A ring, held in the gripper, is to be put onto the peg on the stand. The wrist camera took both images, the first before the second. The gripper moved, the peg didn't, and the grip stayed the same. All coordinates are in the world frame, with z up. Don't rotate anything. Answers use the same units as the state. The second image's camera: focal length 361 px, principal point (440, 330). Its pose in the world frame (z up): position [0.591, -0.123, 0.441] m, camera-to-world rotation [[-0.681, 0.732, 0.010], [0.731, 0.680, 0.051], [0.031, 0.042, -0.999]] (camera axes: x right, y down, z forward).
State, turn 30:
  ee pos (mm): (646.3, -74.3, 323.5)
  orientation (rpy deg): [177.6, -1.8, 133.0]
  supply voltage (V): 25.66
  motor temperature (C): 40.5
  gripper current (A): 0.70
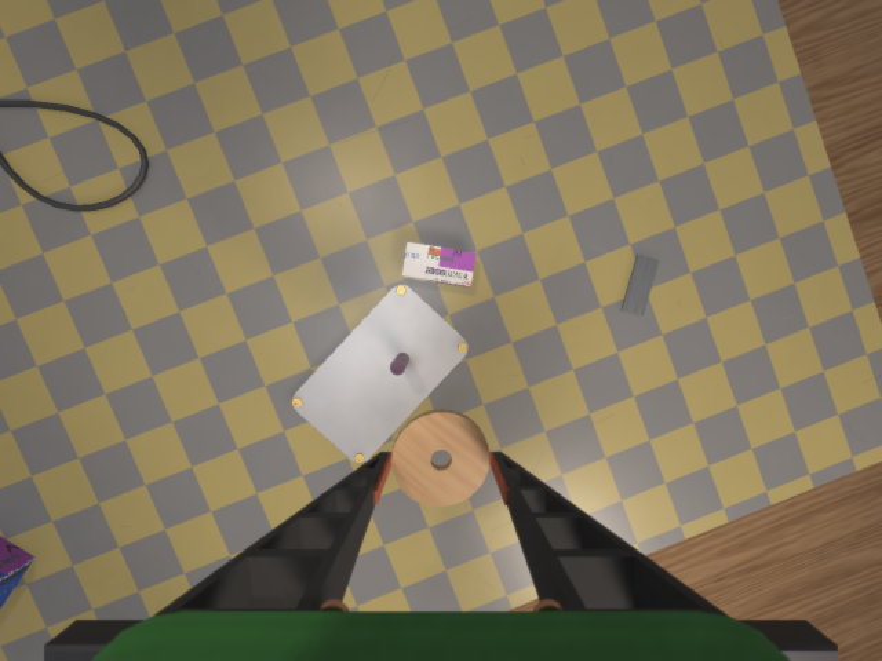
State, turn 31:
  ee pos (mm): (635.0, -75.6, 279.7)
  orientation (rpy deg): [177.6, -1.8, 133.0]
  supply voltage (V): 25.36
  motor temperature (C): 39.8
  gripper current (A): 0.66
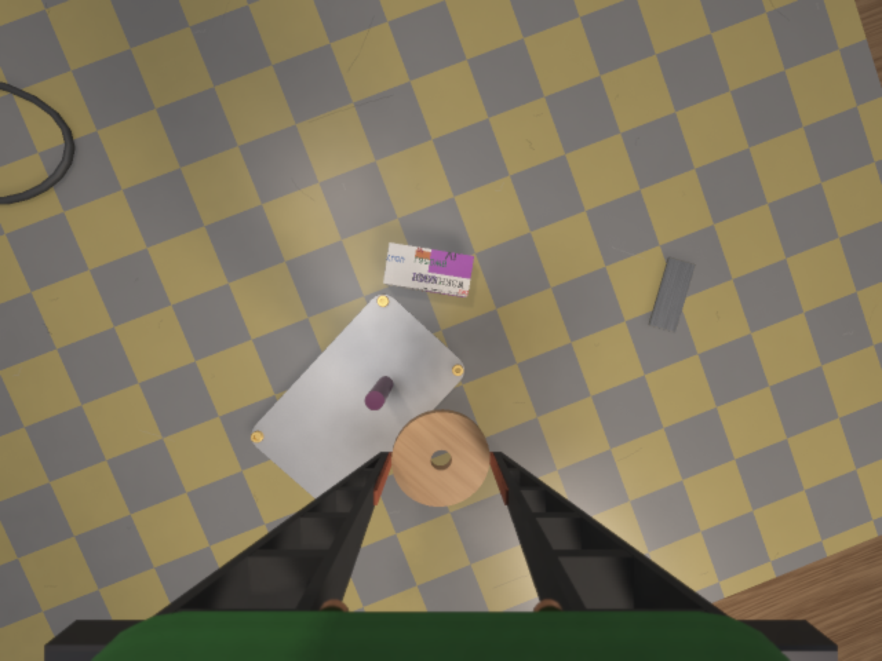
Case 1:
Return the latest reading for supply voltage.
25.36 V

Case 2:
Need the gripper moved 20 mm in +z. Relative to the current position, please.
(0.0, 0.0, 20.0)

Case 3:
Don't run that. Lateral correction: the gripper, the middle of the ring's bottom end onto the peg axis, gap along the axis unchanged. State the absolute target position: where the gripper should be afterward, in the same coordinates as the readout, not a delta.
(637.4, -114.8, 279.7)
